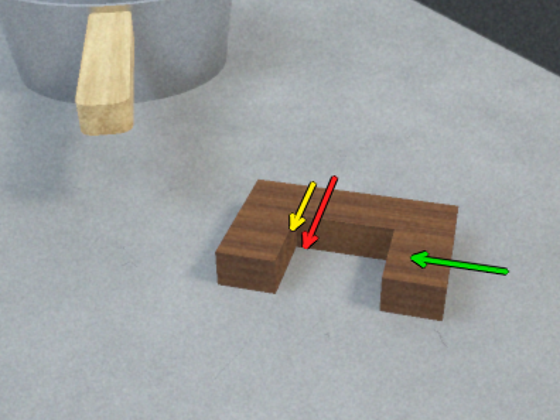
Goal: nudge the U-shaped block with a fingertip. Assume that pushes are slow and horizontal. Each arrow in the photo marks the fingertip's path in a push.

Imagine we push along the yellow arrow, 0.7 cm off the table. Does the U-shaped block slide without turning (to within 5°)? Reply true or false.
false
